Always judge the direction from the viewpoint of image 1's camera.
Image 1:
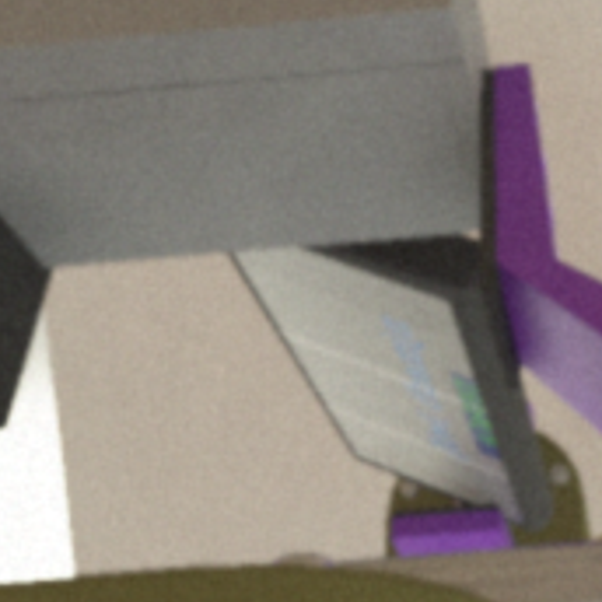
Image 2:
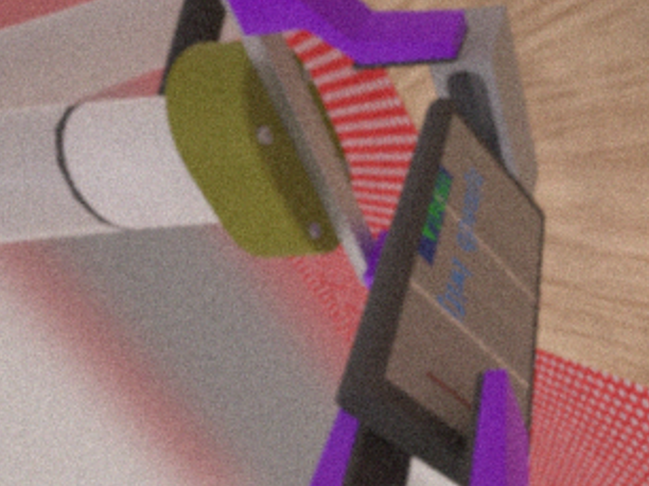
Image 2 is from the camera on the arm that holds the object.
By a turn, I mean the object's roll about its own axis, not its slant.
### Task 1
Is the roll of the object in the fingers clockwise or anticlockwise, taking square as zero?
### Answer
clockwise
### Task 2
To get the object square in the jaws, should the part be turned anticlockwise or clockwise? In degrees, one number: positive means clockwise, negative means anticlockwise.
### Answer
-26
